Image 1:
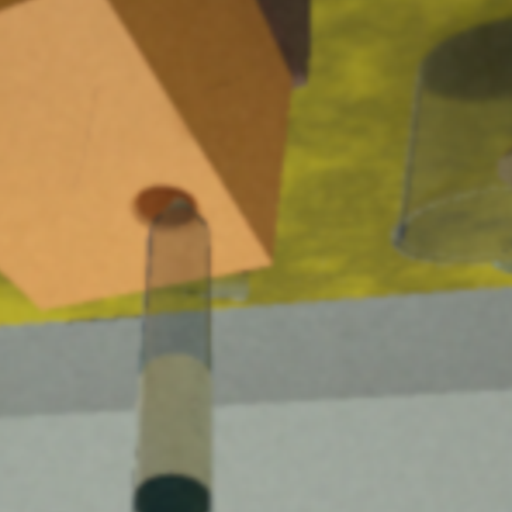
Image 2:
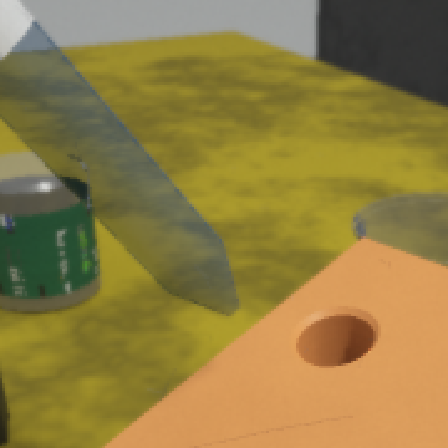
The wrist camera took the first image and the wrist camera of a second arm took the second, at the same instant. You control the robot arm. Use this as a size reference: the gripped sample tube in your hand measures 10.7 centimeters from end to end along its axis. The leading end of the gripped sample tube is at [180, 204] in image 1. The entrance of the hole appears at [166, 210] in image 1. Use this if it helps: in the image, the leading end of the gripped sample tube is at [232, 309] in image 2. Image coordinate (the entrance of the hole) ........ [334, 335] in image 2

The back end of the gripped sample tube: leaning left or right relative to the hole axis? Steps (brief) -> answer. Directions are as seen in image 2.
Tip at [232, 309]
30 mm back along its center line: [115, 178]
If it were straight, that would be at [184, 148]
The difference has a component of 75.8 px left
At about 6.79 px/mm, that's 75.8 / 6.79 = 11.2 mm
Its back end leans asin(11.2 / 30) = 22° that way, so its tip points right
Final answer: Left
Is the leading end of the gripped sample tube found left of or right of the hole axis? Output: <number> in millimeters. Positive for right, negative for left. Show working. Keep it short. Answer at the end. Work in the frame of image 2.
Tip at [232, 309], hole at [334, 335]
Gap along the axis ≈ 10.0 mm
Pushed straight in, it lands at [246, 352]
Its miss has a component of 89.7 px left
Scale that way ≈ 5.67 px/mm
Offset = 89.7 / 5.67 = 15.8 mm
Final answer: -15.8
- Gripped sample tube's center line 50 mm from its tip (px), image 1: [175, 371]
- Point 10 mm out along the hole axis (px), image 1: [160, 250]
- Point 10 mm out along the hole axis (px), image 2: [325, 290]
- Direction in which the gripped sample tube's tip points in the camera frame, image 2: [0.57, 0.56, 0.60]
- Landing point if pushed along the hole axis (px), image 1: [186, 162]
